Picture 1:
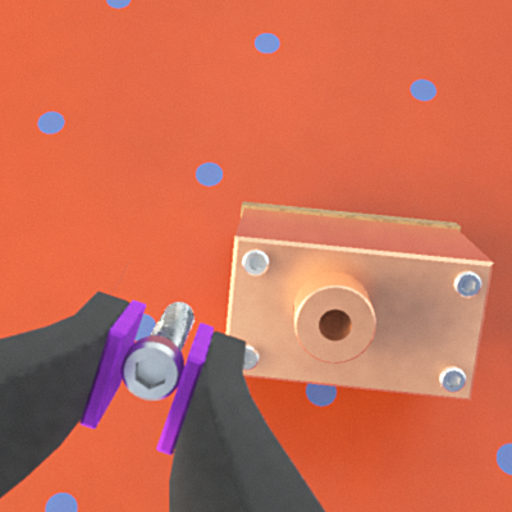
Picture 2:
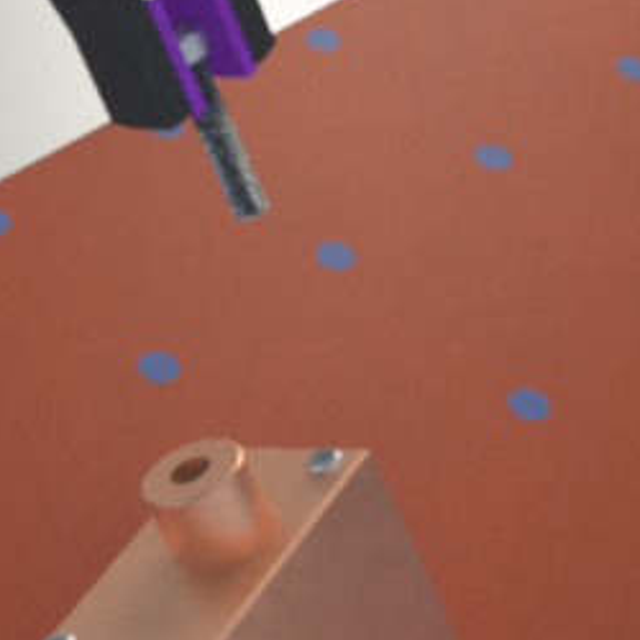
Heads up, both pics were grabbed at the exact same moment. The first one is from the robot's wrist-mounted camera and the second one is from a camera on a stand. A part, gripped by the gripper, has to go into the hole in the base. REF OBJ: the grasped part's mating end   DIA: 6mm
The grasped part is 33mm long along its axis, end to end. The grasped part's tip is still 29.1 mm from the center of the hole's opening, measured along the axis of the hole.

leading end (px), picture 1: (179, 316)
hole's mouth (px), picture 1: (335, 325)
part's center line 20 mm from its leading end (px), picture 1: (163, 347)
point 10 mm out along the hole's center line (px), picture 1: (337, 338)
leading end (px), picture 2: (252, 211)
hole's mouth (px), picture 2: (189, 470)
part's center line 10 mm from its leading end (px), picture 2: (228, 159)
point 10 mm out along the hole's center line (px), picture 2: (165, 421)
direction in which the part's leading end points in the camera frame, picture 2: [0.44, 0.82, 0.38]
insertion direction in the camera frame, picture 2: [0.45, 0.81, 0.37]
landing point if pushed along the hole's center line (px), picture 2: (318, 355)
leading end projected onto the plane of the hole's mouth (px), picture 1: (195, 280)

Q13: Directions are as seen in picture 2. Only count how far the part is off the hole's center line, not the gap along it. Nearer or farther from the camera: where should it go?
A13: nearer

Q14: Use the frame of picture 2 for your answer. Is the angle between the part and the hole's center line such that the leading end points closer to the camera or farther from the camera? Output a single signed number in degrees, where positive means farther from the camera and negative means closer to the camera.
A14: +0.3

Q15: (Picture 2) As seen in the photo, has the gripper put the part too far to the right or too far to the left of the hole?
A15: It has put it too far to the right.

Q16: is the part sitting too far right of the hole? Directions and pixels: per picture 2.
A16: yes

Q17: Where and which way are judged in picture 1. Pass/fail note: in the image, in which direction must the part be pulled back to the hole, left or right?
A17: Right

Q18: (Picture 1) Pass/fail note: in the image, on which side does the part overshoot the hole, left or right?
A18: Left
